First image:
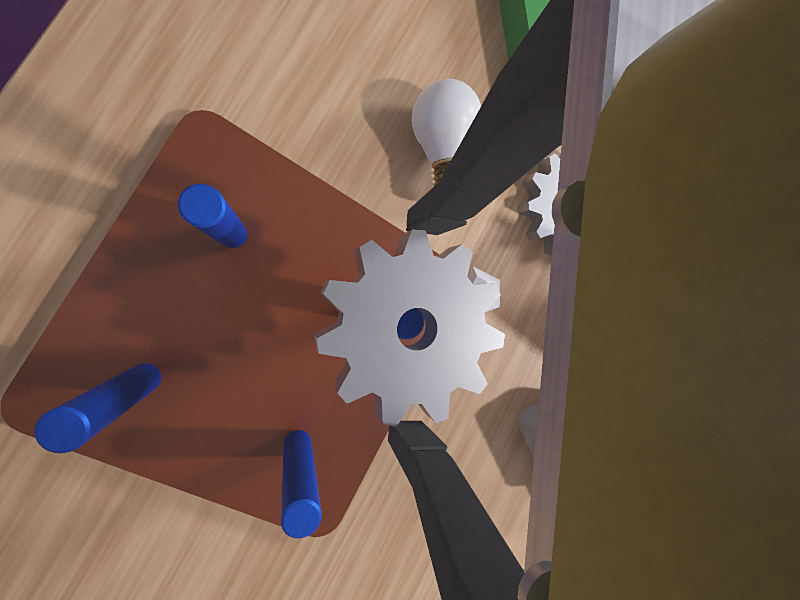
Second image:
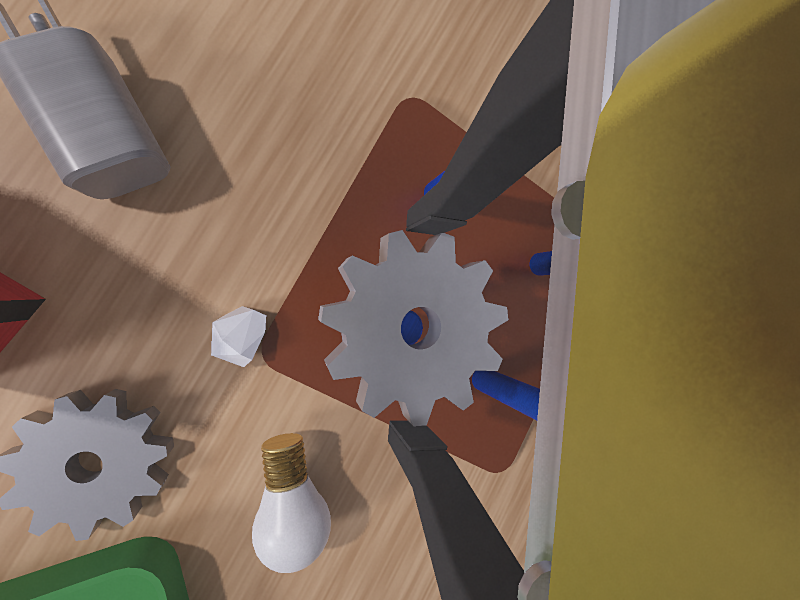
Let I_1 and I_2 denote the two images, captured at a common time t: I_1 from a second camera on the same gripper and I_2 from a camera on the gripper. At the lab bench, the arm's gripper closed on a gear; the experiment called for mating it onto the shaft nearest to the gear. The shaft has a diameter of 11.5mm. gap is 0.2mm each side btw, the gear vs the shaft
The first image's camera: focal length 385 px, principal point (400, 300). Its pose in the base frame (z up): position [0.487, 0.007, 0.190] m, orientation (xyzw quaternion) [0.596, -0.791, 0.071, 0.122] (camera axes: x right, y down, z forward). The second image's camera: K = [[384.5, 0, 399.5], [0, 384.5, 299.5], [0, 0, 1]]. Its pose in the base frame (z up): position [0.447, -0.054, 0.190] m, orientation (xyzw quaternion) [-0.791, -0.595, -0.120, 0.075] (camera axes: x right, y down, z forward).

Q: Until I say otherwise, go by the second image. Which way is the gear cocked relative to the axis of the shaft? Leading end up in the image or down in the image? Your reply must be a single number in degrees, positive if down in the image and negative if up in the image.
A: 0
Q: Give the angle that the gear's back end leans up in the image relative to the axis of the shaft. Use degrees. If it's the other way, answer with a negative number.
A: 0
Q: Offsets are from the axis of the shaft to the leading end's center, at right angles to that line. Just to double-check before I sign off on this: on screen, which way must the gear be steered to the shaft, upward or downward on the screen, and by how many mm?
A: Downward, 1.4 mm
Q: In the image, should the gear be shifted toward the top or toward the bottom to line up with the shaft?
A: Toward the bottom
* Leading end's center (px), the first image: (407, 325)
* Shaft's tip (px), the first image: (407, 321)
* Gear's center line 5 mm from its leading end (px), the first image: (412, 327)
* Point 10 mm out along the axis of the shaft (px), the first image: (418, 324)
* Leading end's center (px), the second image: (410, 324)
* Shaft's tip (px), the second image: (405, 328)
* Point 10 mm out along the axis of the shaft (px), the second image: (416, 331)
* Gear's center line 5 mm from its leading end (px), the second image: (415, 326)
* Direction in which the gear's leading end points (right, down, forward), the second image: [-0.28, -0.03, 0.96]
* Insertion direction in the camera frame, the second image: [-0.28, -0.02, 0.96]
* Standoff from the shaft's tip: 2.0 mm
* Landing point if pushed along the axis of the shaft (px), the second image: (408, 324)
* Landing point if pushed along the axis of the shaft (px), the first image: (405, 325)
